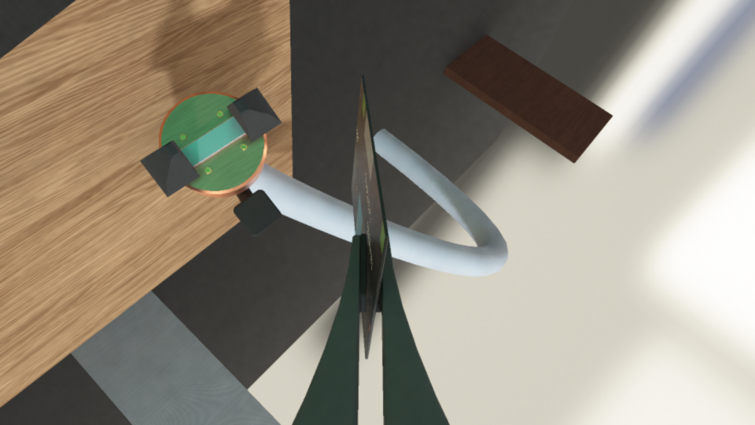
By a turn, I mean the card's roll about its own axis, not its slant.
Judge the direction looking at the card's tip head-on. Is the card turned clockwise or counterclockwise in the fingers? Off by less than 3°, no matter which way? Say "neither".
Counterclockwise
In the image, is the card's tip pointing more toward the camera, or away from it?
Away
